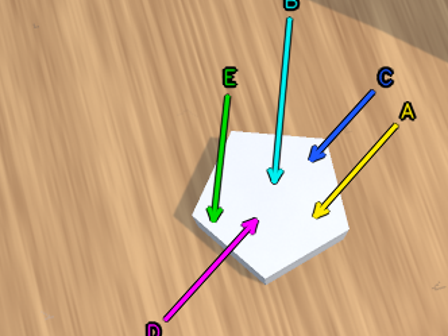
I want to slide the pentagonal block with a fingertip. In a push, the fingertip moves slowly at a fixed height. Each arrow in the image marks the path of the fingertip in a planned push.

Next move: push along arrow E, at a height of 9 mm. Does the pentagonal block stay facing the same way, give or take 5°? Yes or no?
No
